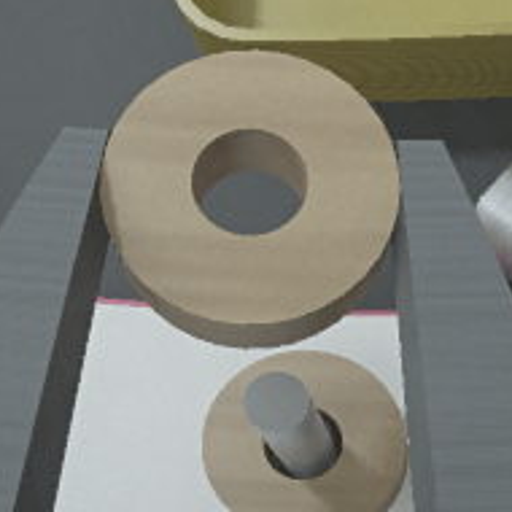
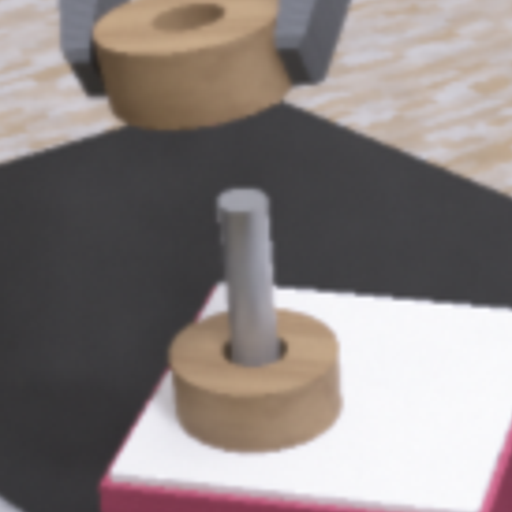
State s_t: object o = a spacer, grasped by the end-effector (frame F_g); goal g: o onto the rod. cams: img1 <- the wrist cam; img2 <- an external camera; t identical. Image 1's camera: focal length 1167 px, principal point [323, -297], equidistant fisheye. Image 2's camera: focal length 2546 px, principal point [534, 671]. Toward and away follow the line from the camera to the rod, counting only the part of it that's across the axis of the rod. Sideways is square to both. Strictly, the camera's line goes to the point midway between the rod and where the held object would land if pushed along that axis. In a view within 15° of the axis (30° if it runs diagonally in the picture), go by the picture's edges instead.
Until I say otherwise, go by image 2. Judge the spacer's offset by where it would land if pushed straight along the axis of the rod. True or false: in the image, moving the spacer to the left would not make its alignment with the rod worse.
False
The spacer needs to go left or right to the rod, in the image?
Right
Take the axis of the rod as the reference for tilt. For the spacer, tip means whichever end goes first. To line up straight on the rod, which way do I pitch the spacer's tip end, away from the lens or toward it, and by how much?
Away from the lens, 4.9°
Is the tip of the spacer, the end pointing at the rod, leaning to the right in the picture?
Yes
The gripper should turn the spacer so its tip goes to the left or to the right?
So the tip goes to the left.
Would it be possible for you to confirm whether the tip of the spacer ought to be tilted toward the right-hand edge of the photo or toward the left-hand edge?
It ought to be tilted toward the left-hand edge.
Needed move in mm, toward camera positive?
-15.8 mm
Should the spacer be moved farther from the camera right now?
Yes
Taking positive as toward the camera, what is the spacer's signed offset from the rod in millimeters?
+15.8 mm
